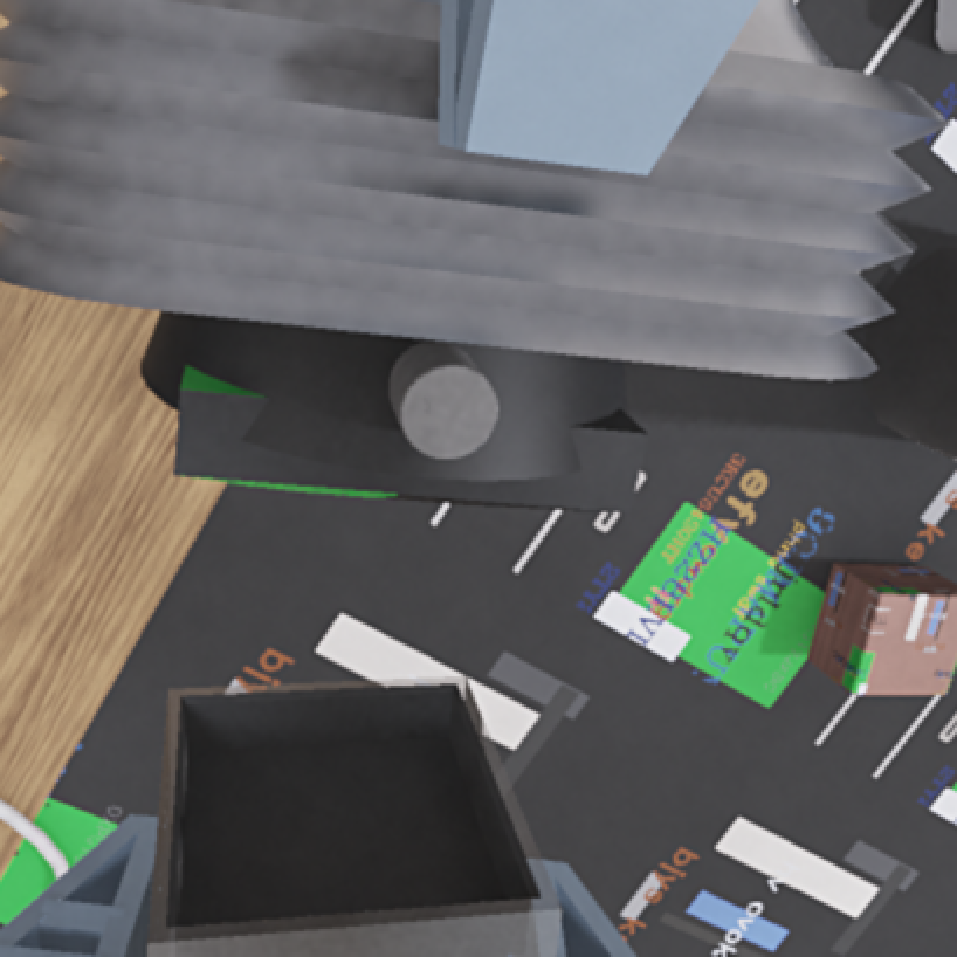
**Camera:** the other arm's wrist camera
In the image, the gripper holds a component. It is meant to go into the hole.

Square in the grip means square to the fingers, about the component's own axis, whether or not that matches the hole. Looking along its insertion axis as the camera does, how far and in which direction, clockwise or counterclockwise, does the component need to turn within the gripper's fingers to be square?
It needs to turn 6° counterclockwise in the fingers.

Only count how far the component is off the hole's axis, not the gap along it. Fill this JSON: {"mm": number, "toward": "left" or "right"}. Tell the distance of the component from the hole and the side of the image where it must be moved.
{"mm": 2.0, "toward": "left"}

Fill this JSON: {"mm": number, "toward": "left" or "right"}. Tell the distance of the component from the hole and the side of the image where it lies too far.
{"mm": 2.0, "toward": "right"}

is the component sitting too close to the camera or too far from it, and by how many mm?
too close to the camera, 7.6 mm

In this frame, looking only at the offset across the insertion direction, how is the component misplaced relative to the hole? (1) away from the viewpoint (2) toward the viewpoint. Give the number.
2

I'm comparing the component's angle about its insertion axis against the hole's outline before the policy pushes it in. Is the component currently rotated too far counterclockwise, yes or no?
No.

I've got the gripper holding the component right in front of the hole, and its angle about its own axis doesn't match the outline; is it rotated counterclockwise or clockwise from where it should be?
It's rotated 2° clockwise from where it should be.

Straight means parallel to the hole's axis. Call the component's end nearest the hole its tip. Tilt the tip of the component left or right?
Right

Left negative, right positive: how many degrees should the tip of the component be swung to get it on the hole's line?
5°
